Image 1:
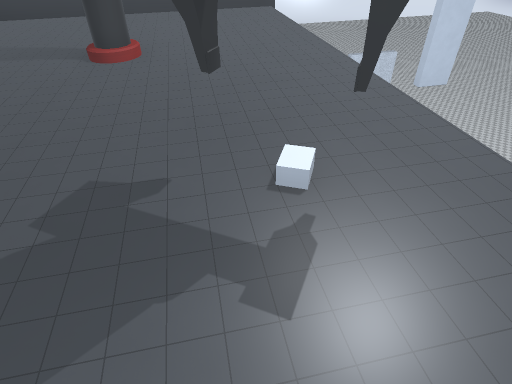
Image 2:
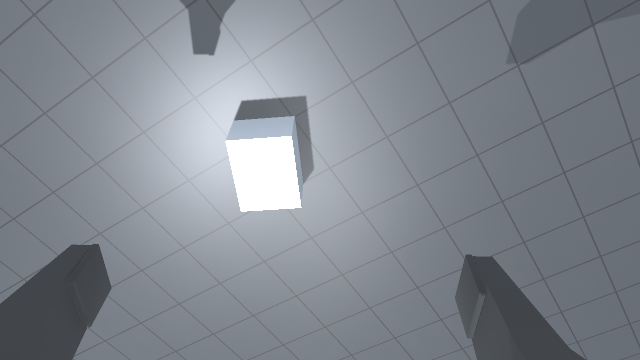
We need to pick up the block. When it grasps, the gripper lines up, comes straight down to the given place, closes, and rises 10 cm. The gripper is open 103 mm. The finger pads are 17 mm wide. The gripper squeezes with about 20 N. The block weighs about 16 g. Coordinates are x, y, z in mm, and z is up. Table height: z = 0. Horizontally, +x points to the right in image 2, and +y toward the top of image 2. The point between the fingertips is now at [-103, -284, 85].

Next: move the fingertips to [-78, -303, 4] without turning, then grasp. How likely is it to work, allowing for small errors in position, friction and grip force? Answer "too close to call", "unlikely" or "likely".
too close to call

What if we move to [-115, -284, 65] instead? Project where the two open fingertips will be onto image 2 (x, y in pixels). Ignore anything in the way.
[95, 223] and [409, 232]

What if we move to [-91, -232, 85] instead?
[104, 97] and [549, 110]

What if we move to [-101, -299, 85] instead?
[123, 302] and [457, 311]

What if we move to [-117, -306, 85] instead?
[80, 317] and [405, 326]

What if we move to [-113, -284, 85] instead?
[74, 265] and [427, 275]

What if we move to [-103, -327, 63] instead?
[157, 308] and [427, 316]

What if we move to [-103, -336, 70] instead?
[155, 339] and [428, 347]
